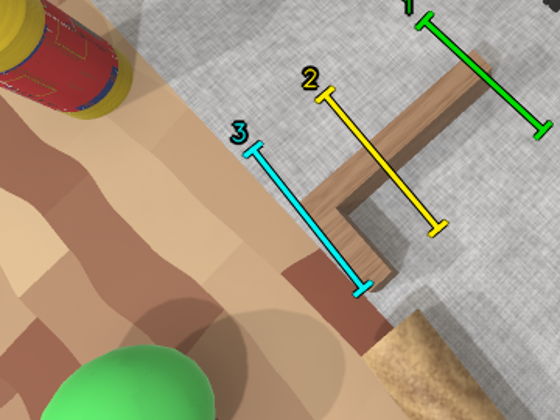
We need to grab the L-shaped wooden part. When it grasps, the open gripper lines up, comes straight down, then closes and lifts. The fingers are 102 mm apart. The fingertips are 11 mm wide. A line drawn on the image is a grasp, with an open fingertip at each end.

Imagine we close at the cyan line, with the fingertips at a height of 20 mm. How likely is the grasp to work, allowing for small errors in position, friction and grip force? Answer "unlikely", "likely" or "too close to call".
unlikely
